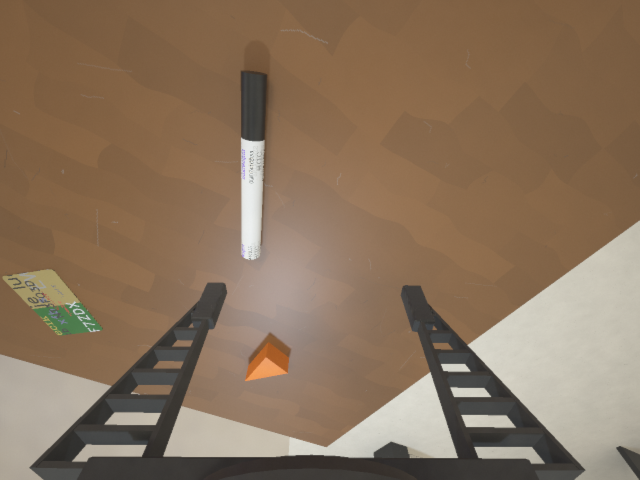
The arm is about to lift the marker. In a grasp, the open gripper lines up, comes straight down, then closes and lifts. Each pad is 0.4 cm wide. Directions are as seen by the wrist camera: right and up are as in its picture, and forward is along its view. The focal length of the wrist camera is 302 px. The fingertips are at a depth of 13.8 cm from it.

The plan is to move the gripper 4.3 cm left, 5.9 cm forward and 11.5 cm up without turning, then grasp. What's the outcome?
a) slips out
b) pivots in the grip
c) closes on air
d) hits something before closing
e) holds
e

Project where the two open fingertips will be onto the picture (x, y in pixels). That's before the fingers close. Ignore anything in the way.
[187, 96] and [310, 98]

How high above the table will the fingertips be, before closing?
0.6 cm

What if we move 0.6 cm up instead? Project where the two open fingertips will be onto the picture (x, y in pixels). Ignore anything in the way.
[226, 275] and [401, 278]

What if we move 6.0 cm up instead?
[226, 155] and [401, 159]

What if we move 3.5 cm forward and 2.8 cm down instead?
[245, 327] and [385, 329]

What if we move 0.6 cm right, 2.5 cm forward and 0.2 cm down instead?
[252, 284] and [399, 286]

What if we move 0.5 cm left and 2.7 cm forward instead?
[231, 280] and [378, 282]

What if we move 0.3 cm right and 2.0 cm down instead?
[232, 331] and [407, 333]

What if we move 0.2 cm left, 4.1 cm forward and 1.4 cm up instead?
[244, 253] and [379, 255]
